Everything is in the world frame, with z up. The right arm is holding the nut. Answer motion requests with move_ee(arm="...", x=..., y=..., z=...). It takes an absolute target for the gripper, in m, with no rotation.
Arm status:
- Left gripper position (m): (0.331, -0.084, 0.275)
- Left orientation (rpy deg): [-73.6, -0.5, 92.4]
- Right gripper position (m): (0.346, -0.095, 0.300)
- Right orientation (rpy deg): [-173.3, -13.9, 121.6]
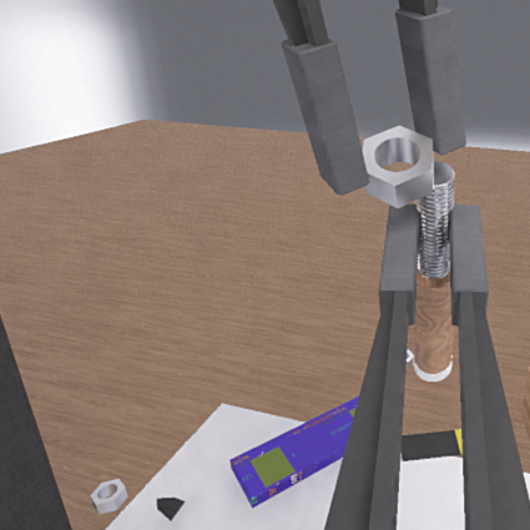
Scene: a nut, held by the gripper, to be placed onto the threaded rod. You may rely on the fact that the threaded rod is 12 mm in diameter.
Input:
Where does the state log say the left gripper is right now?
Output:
(0.331, -0.084, 0.275)
